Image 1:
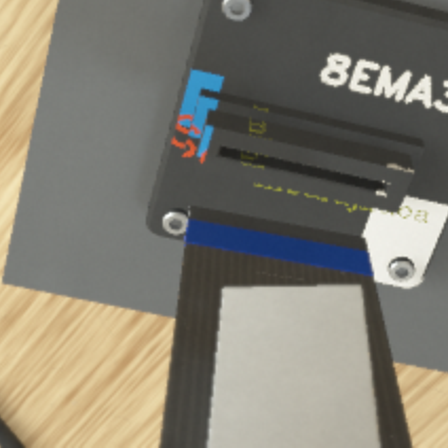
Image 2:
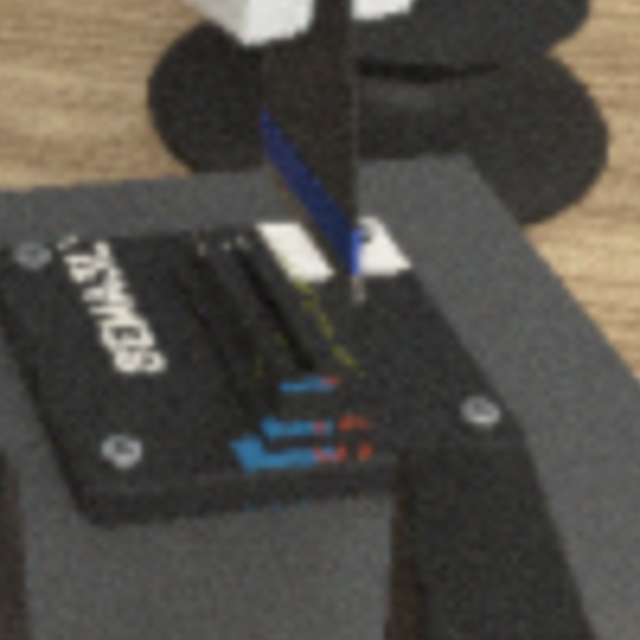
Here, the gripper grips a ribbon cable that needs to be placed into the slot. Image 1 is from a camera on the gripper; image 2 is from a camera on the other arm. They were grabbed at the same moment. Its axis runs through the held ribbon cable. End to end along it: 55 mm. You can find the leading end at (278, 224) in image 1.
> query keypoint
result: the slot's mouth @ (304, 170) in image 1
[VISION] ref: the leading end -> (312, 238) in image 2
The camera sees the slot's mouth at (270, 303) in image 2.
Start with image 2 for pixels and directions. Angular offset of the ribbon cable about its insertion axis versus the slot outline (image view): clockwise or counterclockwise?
counterclockwise
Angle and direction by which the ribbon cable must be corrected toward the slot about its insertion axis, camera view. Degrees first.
2° clockwise
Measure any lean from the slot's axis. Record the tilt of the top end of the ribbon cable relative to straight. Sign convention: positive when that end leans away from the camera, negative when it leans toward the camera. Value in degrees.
-4°
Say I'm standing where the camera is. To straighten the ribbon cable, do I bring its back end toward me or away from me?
Away
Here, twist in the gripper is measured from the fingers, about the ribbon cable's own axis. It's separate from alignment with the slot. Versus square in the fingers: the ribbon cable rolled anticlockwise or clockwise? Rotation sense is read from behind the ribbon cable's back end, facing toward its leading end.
clockwise
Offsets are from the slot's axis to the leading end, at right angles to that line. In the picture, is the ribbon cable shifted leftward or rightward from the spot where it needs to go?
It's shifted rightward.
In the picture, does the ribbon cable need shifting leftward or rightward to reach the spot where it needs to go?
It needs shifting leftward.
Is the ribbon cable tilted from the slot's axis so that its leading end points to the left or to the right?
right
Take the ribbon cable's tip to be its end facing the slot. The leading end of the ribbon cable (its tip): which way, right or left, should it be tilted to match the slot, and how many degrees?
Left, 9°
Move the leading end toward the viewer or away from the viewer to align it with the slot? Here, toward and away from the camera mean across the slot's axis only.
away
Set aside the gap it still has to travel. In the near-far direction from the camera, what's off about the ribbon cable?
It's too near the camera.
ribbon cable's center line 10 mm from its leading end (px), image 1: (280, 261)
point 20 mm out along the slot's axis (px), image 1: (307, 255)
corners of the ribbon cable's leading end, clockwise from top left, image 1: (190, 205), (365, 237), (363, 243), (189, 211)
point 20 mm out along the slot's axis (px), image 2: (289, 160)
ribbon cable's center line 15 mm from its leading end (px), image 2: (308, 130)
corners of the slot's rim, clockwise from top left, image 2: (225, 242), (241, 240), (318, 369), (301, 371)
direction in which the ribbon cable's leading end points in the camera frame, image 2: [0.08, 0.77, 0.63]
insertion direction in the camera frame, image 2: [-0.08, 0.80, 0.59]
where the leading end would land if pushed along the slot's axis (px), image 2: (301, 318)
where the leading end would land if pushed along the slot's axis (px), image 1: (278, 179)
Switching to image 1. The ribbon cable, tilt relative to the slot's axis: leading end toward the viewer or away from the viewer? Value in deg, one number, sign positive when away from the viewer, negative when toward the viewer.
9
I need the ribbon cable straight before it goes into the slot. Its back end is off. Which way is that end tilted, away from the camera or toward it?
Toward the camera.
